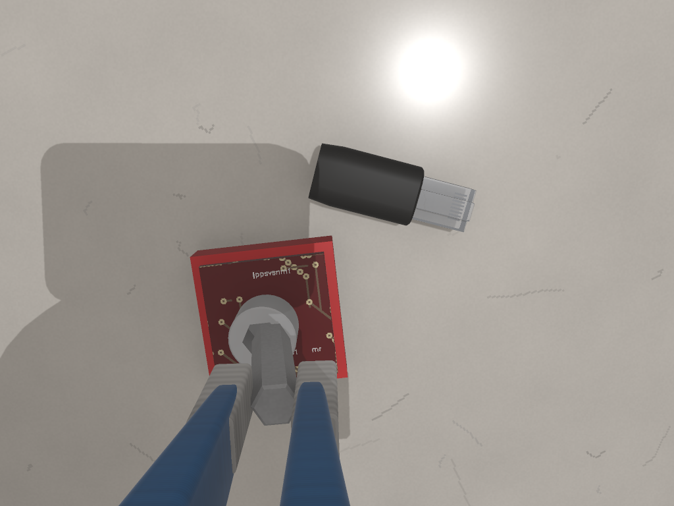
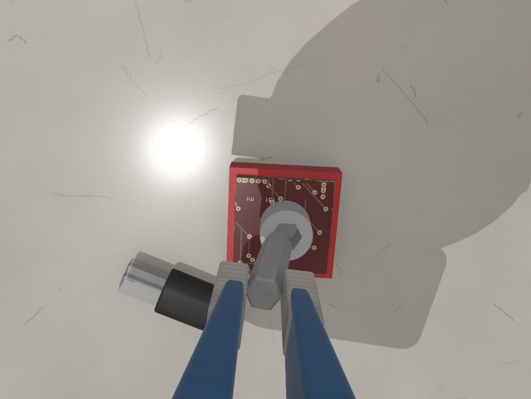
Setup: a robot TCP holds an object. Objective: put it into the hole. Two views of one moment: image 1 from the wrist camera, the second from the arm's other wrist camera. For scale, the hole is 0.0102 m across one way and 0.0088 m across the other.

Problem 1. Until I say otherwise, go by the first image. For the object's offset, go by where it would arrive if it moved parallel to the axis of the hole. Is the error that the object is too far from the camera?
No
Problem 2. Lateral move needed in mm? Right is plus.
-2.0 mm
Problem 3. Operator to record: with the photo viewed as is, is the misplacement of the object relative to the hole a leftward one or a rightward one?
Rightward
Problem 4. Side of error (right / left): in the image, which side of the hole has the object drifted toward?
Right
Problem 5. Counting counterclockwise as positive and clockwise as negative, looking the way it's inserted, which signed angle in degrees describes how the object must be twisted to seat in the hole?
5°
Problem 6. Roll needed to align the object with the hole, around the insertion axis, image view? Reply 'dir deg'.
ccw 5
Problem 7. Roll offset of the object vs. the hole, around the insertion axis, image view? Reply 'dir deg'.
cw 5
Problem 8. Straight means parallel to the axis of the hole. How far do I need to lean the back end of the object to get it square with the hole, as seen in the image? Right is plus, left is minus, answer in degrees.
-7°
